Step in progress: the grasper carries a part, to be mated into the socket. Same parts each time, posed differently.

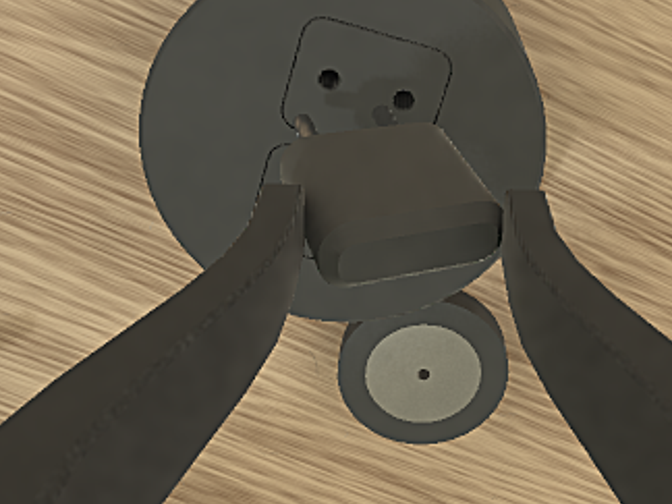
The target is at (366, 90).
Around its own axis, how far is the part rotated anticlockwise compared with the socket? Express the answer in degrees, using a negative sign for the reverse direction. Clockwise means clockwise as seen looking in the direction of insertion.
15
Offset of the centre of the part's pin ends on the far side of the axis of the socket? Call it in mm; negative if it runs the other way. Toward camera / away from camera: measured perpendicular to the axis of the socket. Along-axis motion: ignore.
3.5
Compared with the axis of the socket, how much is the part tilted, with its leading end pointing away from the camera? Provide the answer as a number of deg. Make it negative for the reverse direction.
-4
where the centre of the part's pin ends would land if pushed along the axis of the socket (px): (345, 99)
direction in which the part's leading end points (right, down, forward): [-0.38, -0.42, 0.82]

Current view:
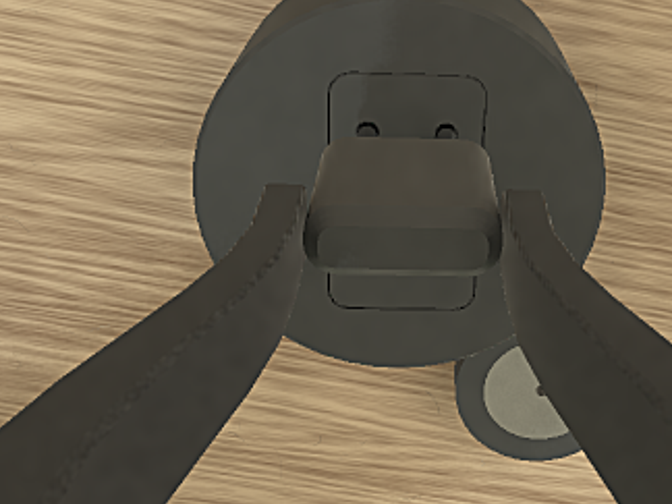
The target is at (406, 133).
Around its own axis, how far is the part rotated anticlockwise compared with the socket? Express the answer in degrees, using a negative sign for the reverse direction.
0
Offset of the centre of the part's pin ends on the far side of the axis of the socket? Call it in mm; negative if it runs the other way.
0.0
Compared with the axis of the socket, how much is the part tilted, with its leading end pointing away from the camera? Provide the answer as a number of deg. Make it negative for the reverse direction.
0
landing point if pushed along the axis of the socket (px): (406, 133)
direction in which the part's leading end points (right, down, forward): [-0.05, -0.33, 0.94]

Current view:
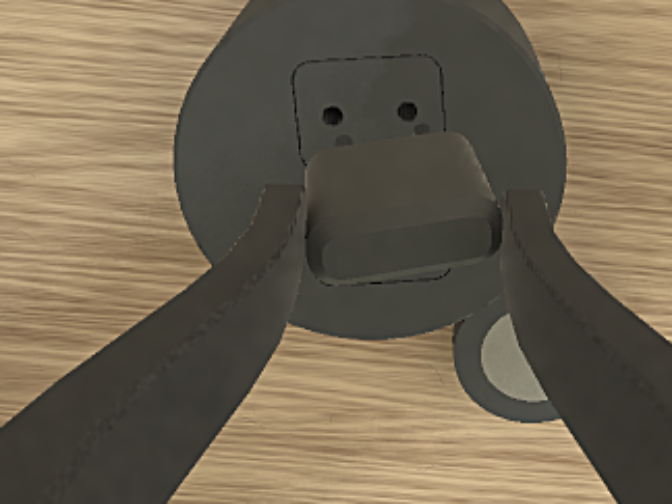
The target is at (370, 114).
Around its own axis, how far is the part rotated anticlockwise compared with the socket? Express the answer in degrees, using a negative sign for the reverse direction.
3
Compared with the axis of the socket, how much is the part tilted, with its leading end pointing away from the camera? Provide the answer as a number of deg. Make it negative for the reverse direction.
1
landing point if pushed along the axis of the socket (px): (385, 115)
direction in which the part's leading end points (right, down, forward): [-0.17, -0.32, 0.93]

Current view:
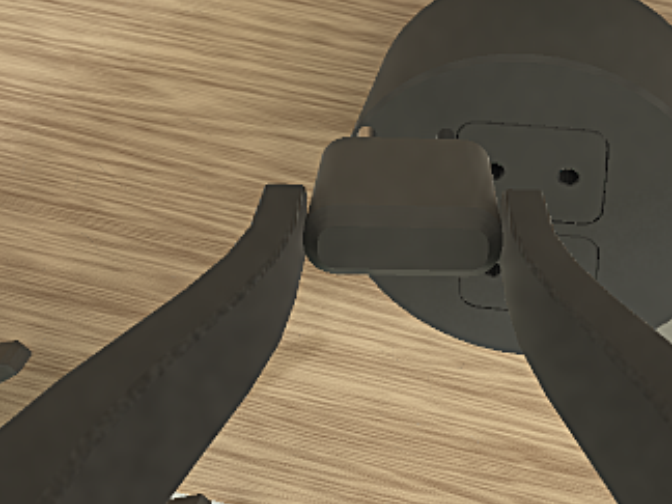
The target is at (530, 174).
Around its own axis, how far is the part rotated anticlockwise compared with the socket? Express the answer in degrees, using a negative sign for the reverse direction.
-3
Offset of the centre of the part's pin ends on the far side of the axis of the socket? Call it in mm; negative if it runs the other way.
-9.0
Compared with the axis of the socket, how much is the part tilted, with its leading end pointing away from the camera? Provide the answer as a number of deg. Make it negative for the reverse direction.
16
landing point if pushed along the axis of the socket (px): (412, 116)
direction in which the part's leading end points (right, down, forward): [-0.05, -0.33, 0.94]
